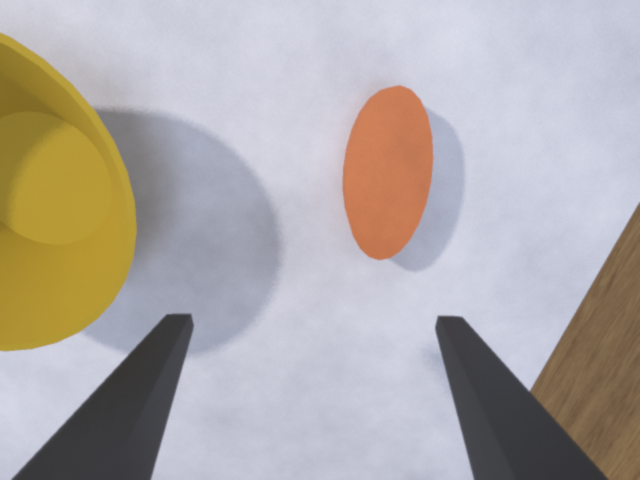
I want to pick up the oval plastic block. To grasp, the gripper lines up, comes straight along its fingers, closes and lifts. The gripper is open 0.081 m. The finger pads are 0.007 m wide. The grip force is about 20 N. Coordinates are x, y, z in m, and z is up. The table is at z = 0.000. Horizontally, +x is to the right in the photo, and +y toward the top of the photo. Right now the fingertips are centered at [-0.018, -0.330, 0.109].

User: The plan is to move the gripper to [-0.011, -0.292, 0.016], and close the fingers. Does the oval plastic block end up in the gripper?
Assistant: No.

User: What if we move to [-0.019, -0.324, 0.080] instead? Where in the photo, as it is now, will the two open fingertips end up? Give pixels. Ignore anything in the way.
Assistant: [210, 269] and [415, 271]

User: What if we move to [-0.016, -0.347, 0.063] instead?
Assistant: [230, 301] and [408, 303]
